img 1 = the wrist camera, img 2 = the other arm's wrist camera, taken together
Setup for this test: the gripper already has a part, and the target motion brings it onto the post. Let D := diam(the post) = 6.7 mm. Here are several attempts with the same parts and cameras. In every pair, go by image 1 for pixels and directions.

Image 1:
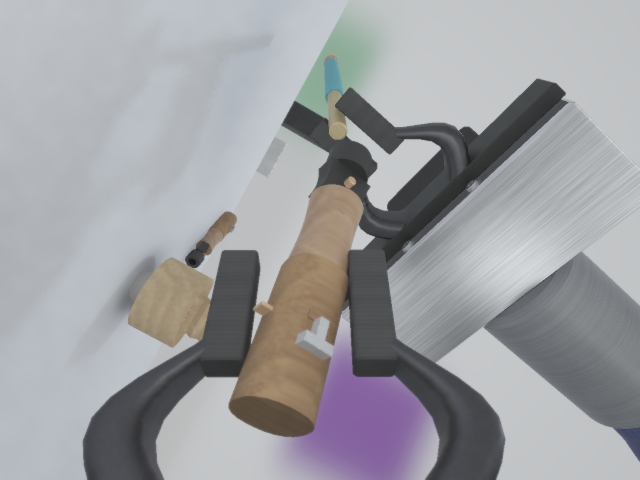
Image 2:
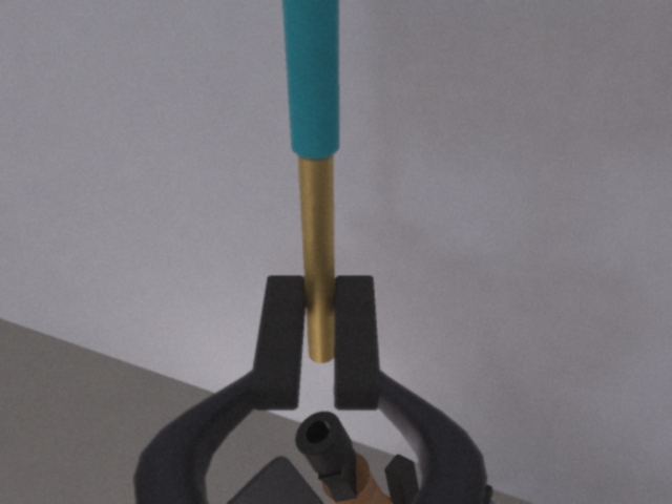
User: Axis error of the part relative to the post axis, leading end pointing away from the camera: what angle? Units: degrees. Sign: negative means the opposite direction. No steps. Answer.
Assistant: -14

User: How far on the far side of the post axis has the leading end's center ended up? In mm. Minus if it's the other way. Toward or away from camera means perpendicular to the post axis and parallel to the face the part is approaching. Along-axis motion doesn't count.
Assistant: +0.7
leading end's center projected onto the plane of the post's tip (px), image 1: [346, 132]
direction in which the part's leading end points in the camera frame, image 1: [0.22, -0.70, 0.68]

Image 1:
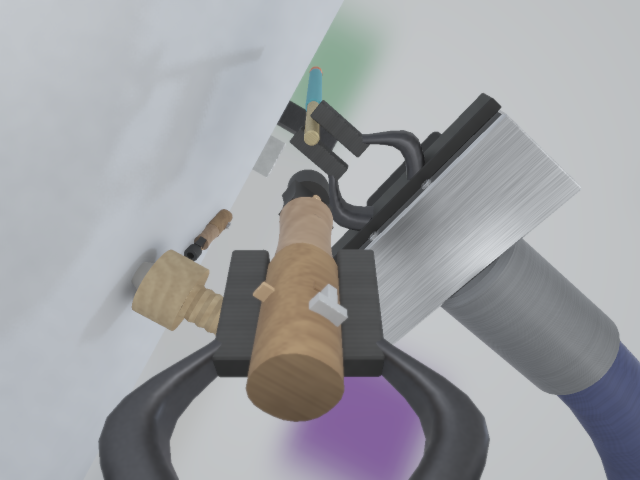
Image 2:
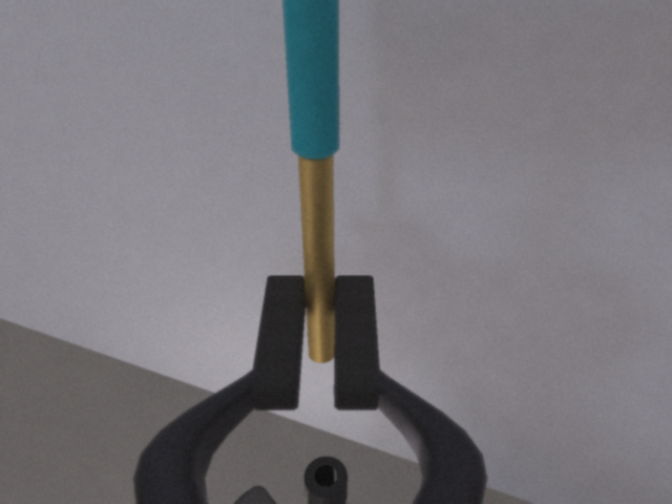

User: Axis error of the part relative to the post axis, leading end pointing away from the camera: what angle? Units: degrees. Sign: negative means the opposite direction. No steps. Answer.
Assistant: 0

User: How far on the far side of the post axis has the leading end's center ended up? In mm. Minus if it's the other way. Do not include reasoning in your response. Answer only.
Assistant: 0.0
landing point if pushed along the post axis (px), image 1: [311, 138]
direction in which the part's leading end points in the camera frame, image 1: [-0.01, -0.50, 0.87]

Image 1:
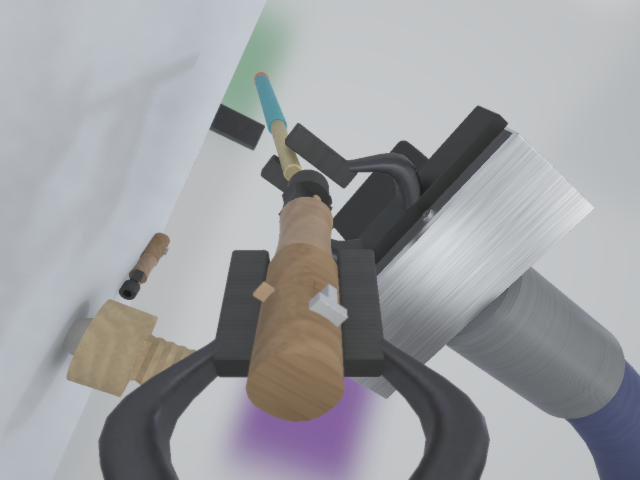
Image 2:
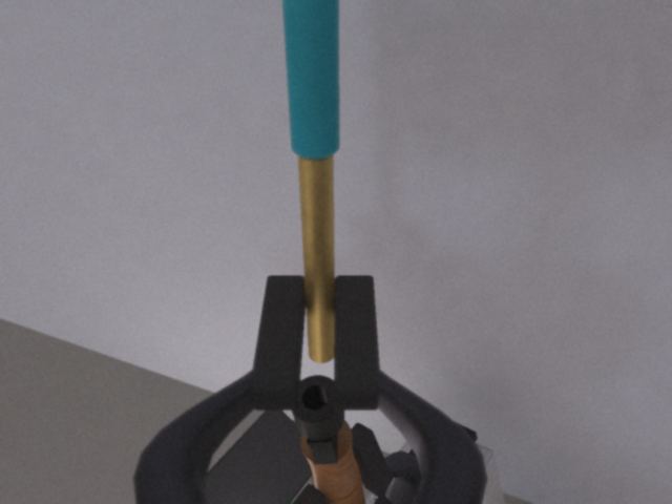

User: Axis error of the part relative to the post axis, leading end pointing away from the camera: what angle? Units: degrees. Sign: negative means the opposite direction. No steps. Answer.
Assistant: +4

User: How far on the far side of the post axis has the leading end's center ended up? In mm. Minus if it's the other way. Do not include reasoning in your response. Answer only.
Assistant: +1.0
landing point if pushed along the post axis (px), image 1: [302, 173]
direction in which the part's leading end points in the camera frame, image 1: [-0.01, -0.50, 0.87]

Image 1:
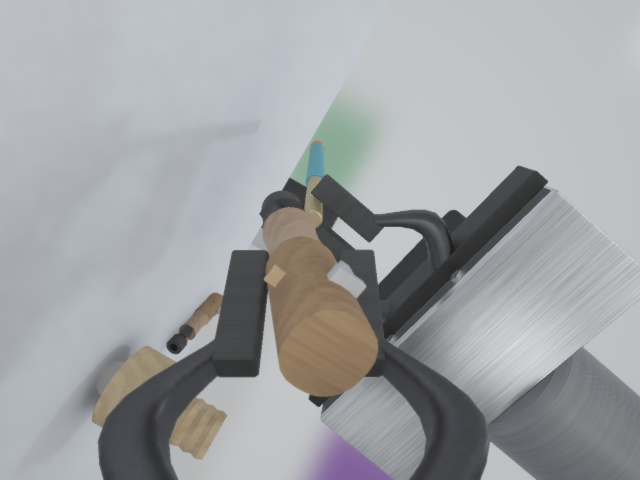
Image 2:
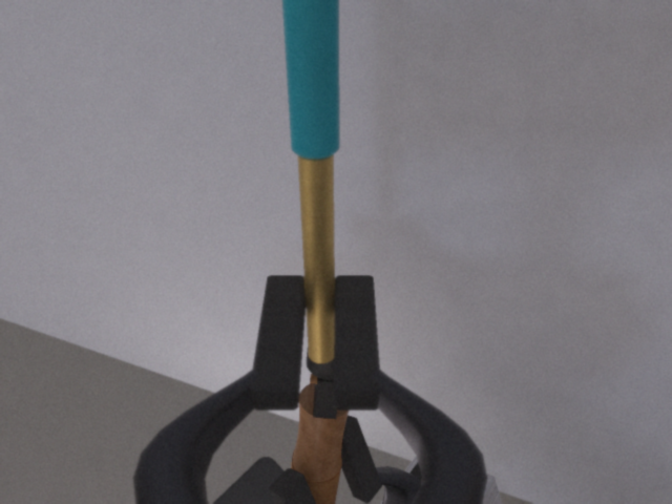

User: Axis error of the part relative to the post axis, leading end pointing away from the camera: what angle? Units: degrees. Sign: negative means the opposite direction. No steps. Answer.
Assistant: +2

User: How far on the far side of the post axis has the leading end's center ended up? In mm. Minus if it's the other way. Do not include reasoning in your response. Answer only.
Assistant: -2.8
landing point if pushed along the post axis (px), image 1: [282, 206]
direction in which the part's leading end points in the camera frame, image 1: [-0.18, -0.34, 0.92]

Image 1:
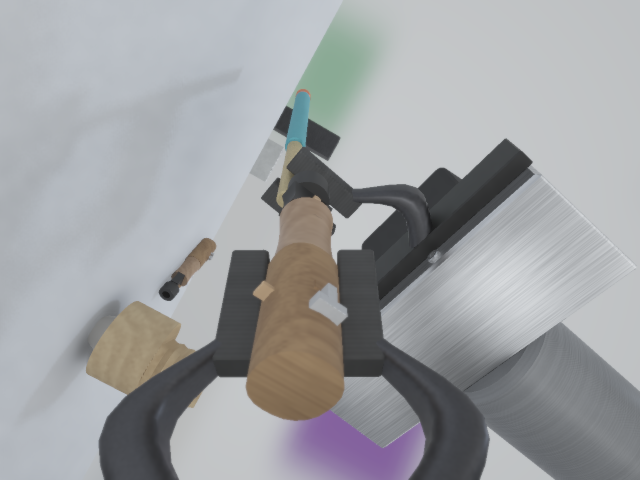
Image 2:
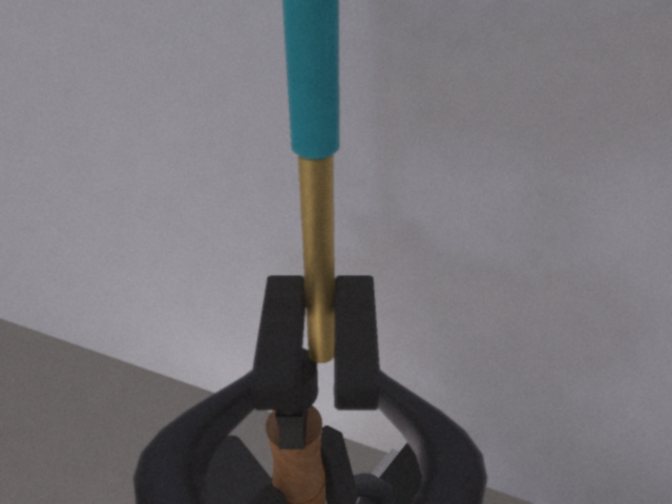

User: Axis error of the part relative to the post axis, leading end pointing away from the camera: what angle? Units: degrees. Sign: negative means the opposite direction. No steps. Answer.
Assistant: 0

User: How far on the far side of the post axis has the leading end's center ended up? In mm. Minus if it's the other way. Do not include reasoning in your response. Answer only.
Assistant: -4.8
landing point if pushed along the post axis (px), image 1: [308, 189]
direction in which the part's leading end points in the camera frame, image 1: [-0.01, -0.49, 0.87]
